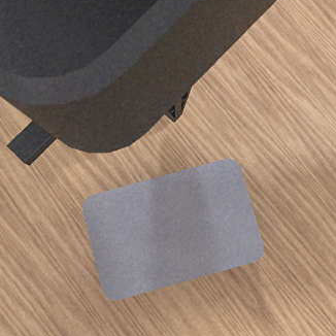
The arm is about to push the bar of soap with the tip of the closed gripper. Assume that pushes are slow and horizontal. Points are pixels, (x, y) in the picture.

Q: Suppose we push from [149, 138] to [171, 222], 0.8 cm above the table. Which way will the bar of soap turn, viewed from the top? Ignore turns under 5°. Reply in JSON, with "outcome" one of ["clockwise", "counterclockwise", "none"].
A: {"outcome": "none"}
